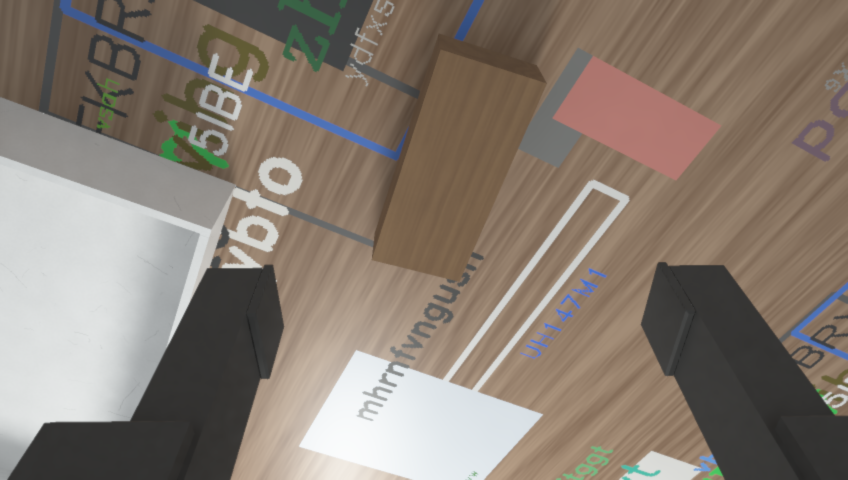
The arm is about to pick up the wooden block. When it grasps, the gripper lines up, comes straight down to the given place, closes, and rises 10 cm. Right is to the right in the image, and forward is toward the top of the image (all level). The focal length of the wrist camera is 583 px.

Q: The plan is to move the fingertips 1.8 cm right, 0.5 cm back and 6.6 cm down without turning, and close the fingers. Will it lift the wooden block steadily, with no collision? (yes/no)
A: yes
